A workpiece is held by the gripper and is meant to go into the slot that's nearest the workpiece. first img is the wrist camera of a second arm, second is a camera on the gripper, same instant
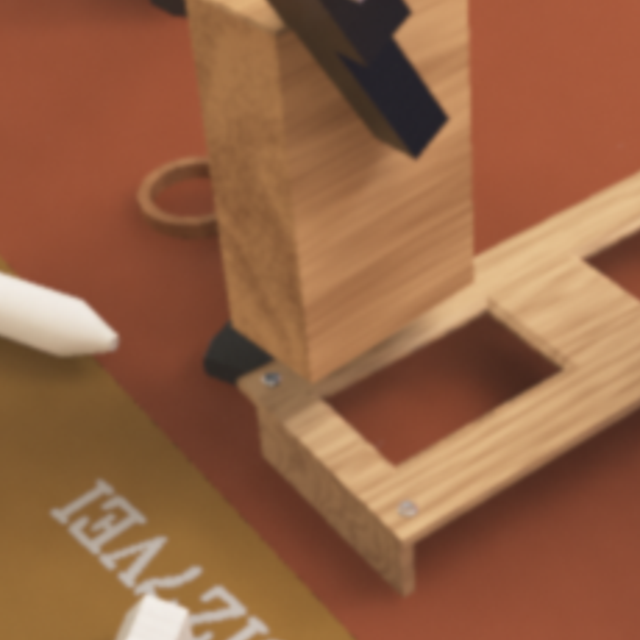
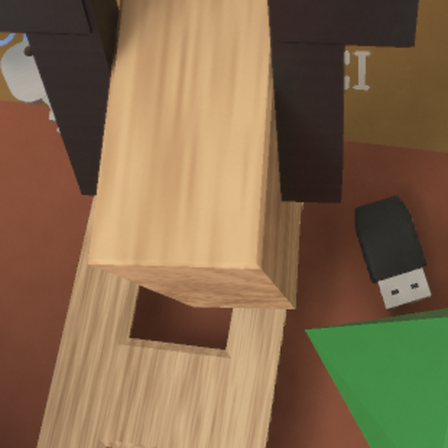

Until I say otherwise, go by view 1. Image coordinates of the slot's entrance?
[442, 379]

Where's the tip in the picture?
[354, 307]

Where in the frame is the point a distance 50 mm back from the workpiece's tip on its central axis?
[338, 108]

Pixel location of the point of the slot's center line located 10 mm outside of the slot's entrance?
[441, 344]

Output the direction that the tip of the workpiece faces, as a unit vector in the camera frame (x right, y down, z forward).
[0.06, 0.79, 0.61]

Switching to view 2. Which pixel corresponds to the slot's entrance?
[191, 258]

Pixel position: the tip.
[250, 219]

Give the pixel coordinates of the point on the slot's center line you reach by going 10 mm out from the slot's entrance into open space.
[183, 252]

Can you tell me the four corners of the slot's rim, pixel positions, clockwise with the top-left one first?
[160, 172], [253, 183], [225, 349], [126, 337]

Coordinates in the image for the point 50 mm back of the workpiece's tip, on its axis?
[219, 171]

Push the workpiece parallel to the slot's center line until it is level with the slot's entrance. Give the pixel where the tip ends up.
[258, 230]

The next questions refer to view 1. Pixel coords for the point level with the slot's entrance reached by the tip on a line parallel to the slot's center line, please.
[358, 357]

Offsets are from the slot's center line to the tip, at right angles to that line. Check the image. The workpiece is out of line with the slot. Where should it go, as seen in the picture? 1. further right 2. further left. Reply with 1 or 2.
1

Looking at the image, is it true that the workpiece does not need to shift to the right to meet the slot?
No

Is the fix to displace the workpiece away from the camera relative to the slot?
No

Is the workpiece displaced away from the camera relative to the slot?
Yes

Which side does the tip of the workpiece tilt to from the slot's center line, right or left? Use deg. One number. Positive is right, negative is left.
0.6

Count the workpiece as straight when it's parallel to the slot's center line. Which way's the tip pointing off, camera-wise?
Toward the camera.

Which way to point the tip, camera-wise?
Away from the camera.

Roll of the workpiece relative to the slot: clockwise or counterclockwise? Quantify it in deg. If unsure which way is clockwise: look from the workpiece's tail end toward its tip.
Counterclockwise, 5.5°

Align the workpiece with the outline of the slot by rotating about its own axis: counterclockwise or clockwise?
Clockwise
